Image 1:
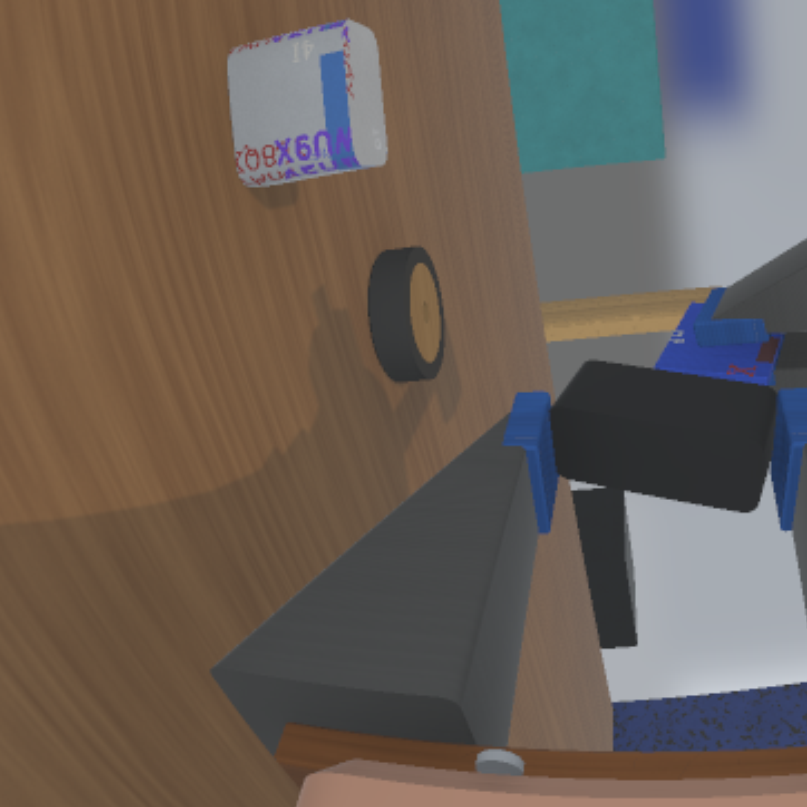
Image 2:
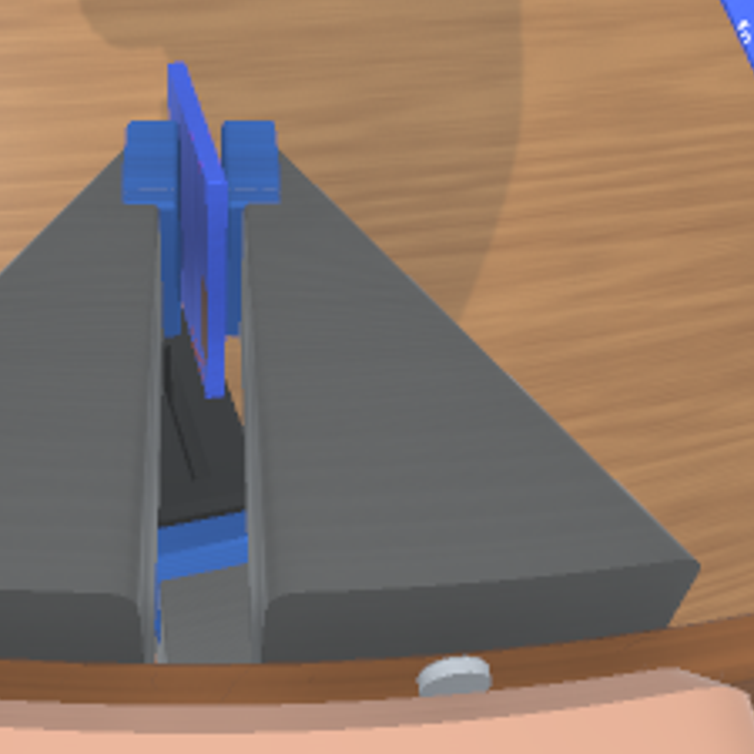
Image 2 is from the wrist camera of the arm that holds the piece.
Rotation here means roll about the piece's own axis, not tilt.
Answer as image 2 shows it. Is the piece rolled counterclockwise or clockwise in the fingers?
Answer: counterclockwise
